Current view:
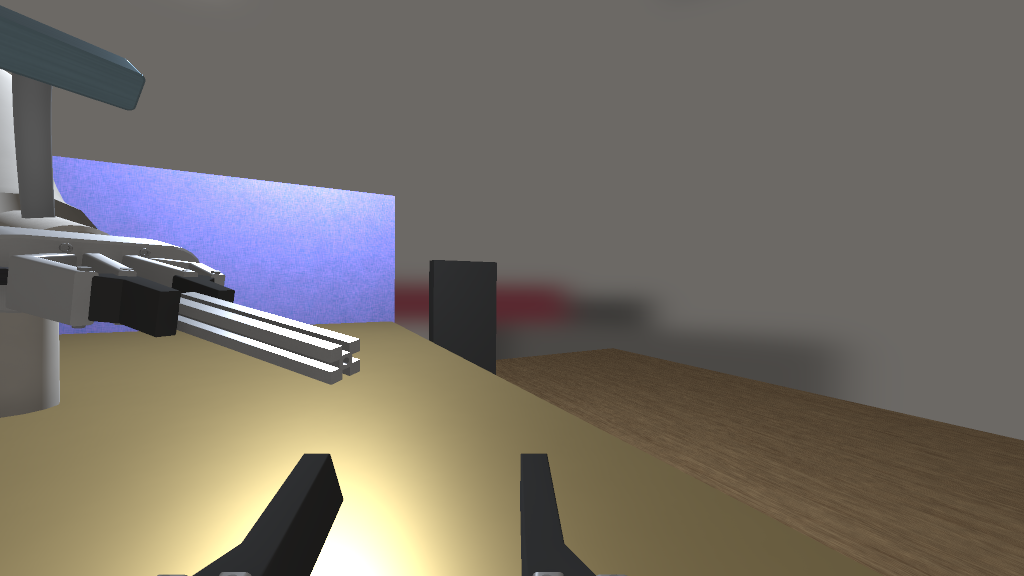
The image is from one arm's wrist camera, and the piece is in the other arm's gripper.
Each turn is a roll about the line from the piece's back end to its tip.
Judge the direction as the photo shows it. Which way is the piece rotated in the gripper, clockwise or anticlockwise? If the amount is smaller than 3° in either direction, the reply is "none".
Anticlockwise
